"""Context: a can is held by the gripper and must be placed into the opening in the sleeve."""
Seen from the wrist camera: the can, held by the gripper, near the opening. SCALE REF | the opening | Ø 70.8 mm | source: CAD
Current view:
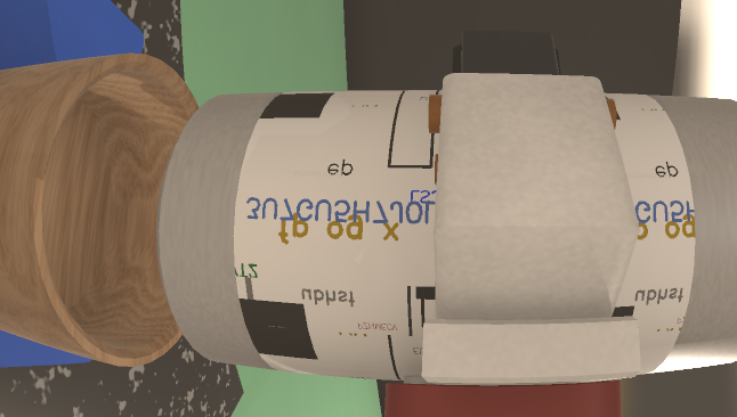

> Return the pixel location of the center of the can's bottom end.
x=226, y=228

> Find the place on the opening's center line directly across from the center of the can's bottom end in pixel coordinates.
x=228, y=216

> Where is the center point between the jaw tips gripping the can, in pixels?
x=493, y=152

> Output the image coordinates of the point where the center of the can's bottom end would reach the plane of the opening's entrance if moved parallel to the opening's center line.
x=144, y=221

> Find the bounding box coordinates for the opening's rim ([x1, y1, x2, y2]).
[48, 70, 210, 350]

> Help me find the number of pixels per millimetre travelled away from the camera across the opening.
2.2

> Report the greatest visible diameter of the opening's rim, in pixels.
281

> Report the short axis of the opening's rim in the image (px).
162

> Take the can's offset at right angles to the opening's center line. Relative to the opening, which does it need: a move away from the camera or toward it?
away

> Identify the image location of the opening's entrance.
x=146, y=211

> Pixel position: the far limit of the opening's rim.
x=210, y=216

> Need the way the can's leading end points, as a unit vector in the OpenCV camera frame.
[-1.00, -0.01, 0.02]

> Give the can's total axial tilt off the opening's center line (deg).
0
